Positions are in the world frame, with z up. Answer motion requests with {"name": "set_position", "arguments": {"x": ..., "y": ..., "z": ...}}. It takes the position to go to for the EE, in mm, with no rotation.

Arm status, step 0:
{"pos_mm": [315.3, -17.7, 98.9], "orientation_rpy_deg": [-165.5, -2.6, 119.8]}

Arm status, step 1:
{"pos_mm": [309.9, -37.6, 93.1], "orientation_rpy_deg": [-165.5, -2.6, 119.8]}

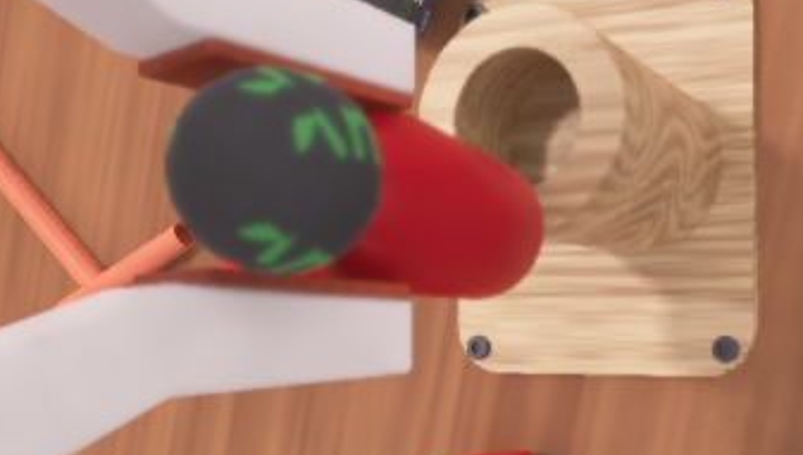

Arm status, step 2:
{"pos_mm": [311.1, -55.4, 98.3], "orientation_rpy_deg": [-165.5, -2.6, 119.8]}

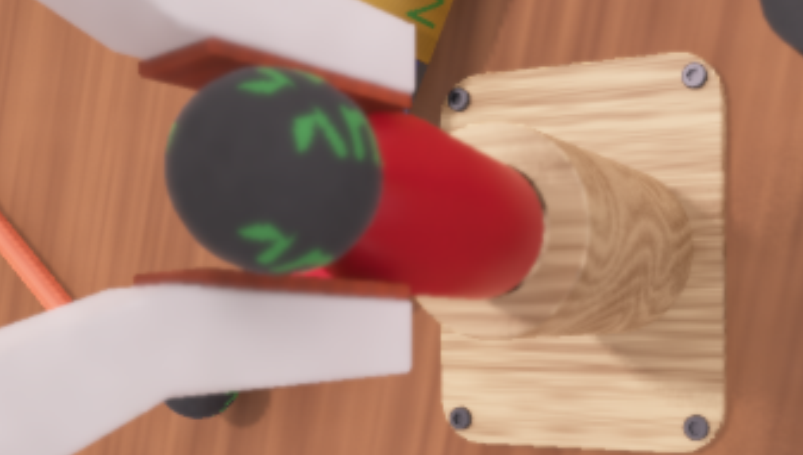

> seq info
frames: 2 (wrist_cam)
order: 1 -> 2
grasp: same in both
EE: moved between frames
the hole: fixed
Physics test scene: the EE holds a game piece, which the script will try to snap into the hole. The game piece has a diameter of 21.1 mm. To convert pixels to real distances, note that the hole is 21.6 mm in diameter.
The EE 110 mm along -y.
{"name": "set_position", "arguments": {"x": 311.1, "y": -165.4, "z": 98.3}}
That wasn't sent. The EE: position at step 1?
[309.9, -37.6, 93.1]
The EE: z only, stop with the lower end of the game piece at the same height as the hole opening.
{"name": "set_position", "arguments": {"x": 311.1, "y": -55.4, "z": 89.7}}
